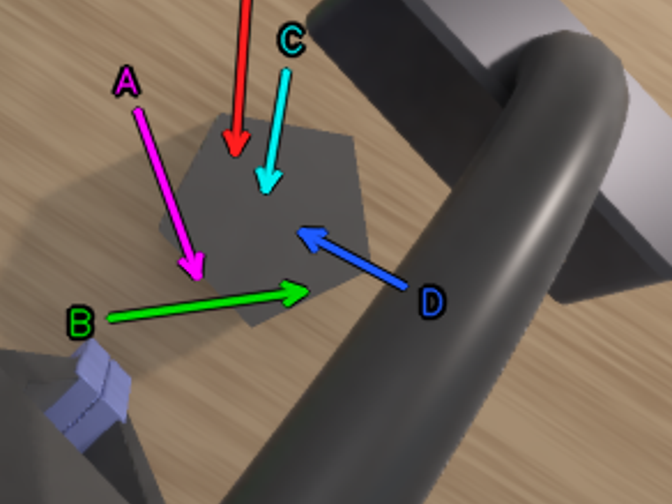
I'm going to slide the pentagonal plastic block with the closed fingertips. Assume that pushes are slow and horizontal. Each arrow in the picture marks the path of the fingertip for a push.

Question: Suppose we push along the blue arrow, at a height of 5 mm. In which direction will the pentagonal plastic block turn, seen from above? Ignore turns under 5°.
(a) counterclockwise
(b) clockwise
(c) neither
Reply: c
